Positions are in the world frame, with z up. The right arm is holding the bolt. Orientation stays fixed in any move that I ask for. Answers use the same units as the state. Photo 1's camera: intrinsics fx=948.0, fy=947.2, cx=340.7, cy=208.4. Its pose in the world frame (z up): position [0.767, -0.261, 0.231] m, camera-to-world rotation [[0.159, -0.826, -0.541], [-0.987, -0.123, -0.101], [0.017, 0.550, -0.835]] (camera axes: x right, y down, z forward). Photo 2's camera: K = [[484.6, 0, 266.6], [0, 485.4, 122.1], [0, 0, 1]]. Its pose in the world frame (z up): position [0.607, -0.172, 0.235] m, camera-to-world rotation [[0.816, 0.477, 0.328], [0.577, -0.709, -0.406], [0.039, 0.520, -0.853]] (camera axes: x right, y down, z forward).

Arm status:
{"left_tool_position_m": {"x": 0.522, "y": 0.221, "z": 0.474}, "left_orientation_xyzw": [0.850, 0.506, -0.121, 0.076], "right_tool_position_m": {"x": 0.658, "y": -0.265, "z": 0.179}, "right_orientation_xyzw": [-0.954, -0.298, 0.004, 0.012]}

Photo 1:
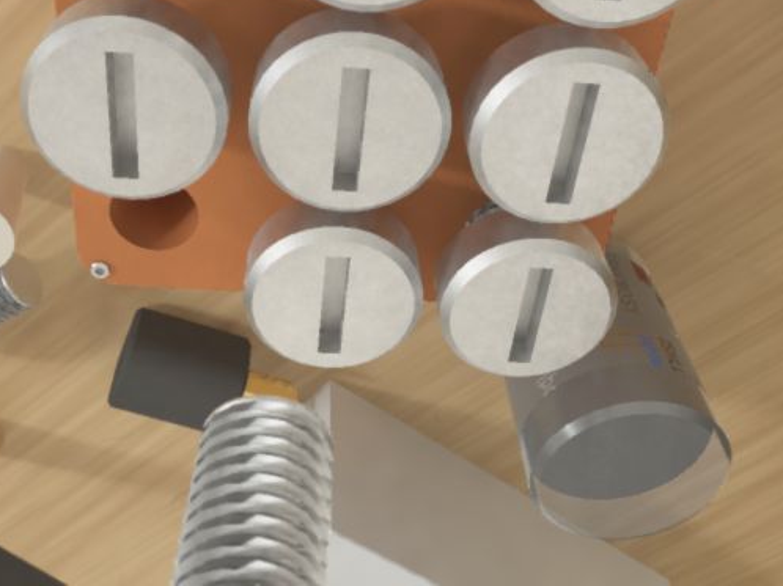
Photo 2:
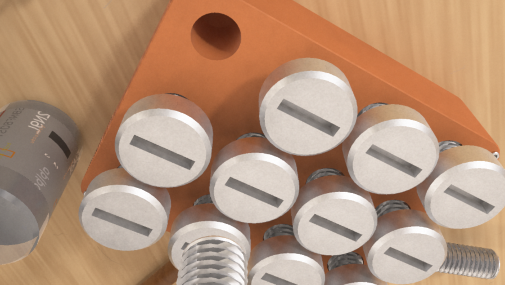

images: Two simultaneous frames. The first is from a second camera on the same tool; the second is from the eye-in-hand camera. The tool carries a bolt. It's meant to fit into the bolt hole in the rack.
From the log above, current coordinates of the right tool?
{"x": 0.658, "y": -0.265, "z": 0.179}
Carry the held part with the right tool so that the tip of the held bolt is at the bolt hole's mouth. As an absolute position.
{"x": 0.636, "y": -0.237, "z": 0.092}
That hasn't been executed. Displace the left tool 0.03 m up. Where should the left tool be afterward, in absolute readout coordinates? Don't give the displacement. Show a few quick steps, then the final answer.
Now at {"x": 0.522, "y": 0.221, "z": 0.474}
Move by {"x": 0.000, "y": 0.000, "z": 0.030}
x: 0.522 + 0.000 = 0.522
y: 0.221 + 0.000 = 0.221
z: 0.474 + 0.030 = 0.504
Answer: {"x": 0.522, "y": 0.221, "z": 0.504}
